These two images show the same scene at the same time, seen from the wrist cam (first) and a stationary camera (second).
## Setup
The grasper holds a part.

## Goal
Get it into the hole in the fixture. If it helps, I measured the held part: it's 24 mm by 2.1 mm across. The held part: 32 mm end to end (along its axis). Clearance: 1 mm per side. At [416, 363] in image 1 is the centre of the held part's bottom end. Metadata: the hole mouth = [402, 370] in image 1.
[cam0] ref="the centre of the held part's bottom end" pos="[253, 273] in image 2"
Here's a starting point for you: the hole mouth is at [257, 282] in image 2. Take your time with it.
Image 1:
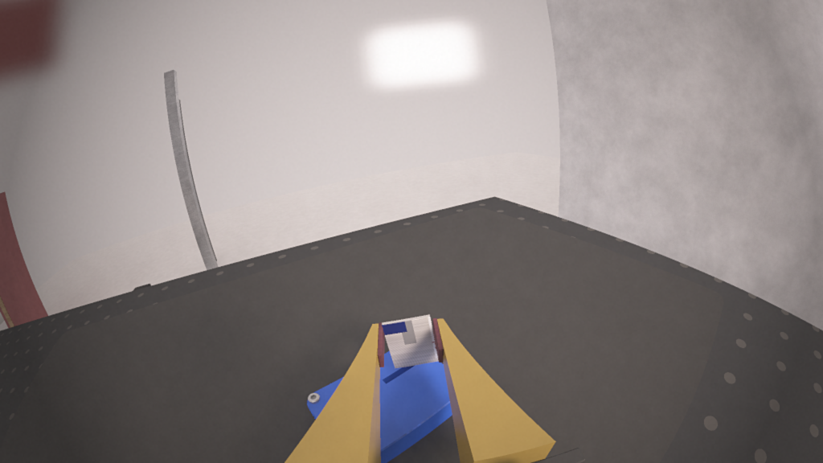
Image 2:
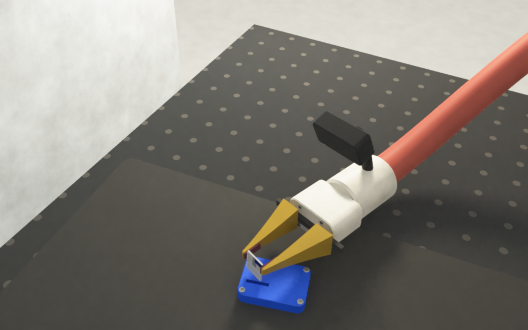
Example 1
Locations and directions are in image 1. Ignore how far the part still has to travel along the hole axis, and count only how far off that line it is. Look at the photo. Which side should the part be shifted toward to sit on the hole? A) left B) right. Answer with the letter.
A

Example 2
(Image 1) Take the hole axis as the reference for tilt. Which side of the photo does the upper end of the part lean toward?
The left.

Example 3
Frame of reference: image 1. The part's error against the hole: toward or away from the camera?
Toward

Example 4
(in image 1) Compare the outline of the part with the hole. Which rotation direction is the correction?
Counterclockwise
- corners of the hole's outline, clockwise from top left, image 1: [382, 379], [417, 357], [422, 360], [386, 383]
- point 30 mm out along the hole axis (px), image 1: [395, 331]
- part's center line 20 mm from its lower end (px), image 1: [410, 337]
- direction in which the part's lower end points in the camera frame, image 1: [0.18, 0.92, 0.35]
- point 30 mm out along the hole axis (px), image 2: [257, 266]
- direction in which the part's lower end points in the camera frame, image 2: [-0.06, 0.70, 0.71]
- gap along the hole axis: 0.0060 m
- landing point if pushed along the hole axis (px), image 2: [253, 277]
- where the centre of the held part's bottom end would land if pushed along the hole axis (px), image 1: [417, 370]

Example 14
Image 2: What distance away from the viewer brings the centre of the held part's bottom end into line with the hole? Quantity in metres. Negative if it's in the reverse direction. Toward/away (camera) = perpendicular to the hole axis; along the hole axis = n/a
-0.0074

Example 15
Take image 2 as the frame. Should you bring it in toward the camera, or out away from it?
In toward the camera

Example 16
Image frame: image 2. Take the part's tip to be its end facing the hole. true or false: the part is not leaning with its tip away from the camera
false

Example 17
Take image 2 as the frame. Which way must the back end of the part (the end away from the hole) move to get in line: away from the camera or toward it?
Away from the camera
